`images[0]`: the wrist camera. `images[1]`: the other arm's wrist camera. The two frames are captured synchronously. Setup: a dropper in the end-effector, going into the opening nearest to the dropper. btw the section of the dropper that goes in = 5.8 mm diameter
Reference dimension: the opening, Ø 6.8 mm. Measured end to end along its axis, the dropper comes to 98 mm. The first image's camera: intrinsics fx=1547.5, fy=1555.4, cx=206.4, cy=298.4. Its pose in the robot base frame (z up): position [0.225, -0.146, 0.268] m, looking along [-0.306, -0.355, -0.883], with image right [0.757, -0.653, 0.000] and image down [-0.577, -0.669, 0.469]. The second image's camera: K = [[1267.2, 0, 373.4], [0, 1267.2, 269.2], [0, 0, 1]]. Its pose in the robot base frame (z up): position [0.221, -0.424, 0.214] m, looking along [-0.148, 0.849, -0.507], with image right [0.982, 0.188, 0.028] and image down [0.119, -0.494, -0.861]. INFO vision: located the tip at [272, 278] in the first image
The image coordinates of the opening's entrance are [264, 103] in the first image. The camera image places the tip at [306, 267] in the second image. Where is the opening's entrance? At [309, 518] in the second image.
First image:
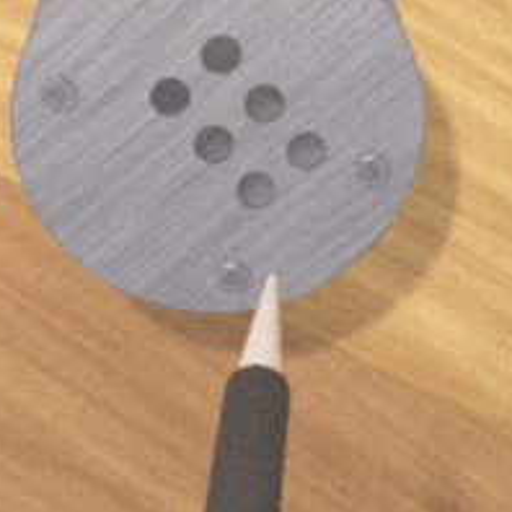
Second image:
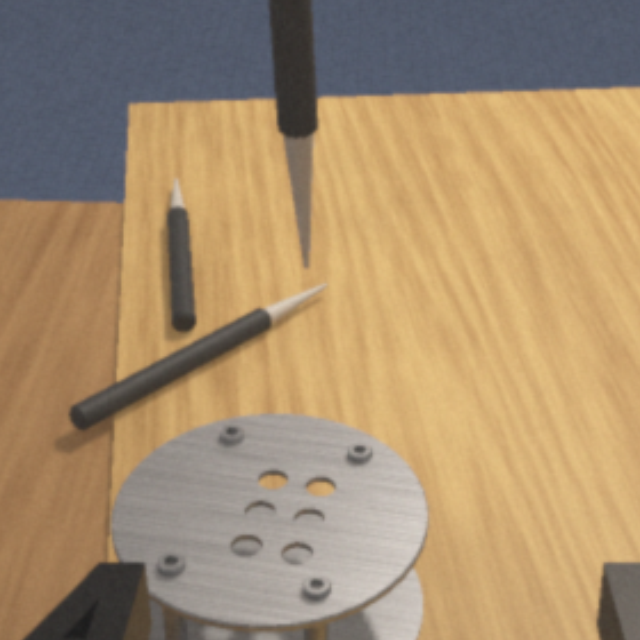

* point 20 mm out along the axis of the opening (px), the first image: [268, 150]
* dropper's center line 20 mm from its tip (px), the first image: [262, 356]
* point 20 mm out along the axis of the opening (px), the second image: [309, 445]
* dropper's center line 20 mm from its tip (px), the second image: [300, 170]
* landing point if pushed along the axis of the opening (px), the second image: [306, 516]
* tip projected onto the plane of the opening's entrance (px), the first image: [258, 103]
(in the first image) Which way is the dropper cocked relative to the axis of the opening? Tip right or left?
right
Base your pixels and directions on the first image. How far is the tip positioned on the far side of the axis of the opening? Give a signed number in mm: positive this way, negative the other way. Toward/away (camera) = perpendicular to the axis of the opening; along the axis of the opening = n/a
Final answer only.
-0.1
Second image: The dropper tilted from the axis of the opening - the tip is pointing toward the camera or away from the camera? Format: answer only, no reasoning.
toward
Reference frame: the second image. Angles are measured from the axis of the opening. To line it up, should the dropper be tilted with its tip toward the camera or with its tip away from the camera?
Tilt it 4° with its tip away from the camera.
